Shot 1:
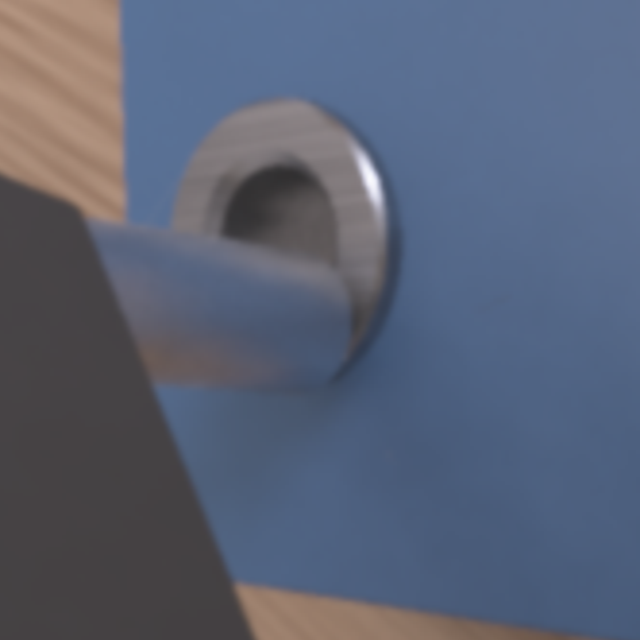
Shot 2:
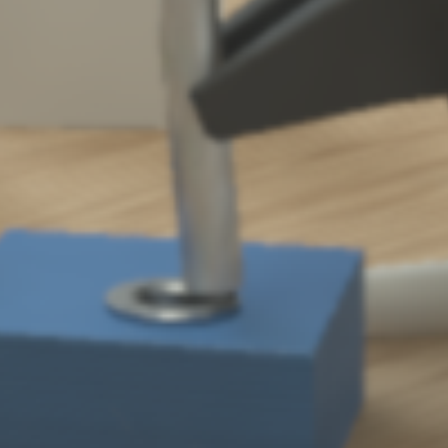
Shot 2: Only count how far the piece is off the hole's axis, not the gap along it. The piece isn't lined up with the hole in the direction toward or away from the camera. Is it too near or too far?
Too far
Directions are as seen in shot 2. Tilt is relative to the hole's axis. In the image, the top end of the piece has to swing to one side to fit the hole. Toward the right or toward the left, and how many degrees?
Toward the right, 5°
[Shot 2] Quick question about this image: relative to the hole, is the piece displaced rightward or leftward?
It's displaced rightward.
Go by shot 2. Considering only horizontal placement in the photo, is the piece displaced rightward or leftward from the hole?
It's displaced rightward.
